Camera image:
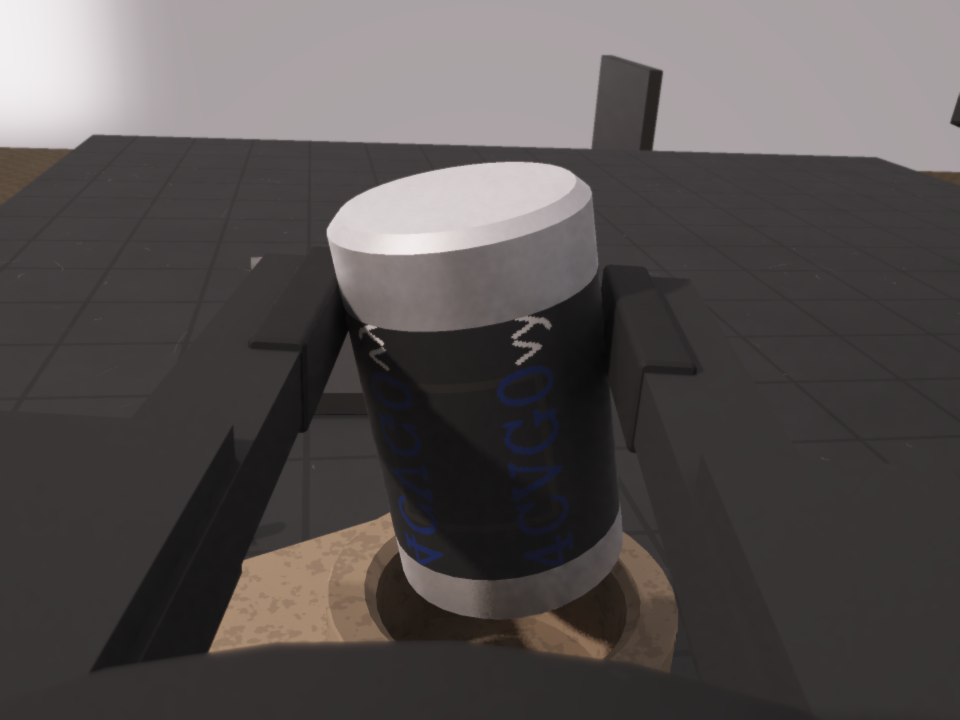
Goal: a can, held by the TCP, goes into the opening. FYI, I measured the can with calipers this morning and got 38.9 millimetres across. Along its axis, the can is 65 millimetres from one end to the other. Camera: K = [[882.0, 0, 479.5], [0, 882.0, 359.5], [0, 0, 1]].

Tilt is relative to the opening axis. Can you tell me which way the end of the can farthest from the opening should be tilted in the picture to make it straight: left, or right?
Right

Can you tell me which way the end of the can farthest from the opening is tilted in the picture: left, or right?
Left

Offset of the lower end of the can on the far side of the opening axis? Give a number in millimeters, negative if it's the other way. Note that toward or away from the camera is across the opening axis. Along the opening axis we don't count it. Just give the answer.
+5.2

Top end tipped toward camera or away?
toward

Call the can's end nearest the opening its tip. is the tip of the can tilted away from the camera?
yes
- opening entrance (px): (502, 584)
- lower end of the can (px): (512, 549)
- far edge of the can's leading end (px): (516, 493)
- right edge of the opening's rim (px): (628, 597)
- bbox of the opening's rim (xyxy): [376, 514, 627, 675]
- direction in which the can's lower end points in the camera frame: [0.14, 0.89, 0.43]
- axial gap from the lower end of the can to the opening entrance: 3.7 mm
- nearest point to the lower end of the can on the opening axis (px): (503, 567)
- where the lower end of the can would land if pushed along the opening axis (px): (511, 567)
